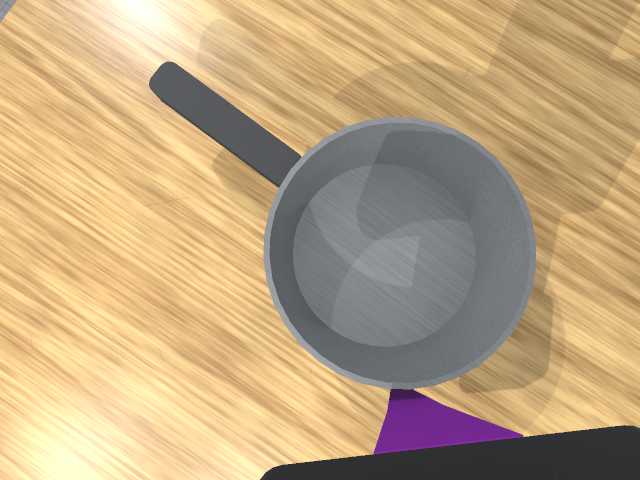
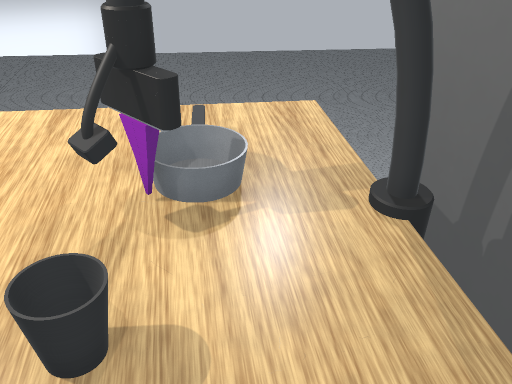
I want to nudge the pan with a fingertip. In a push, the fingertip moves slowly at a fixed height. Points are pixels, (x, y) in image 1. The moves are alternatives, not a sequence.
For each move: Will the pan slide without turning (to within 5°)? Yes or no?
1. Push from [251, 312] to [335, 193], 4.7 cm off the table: No
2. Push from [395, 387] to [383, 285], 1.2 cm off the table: Yes
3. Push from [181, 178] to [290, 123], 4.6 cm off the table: No
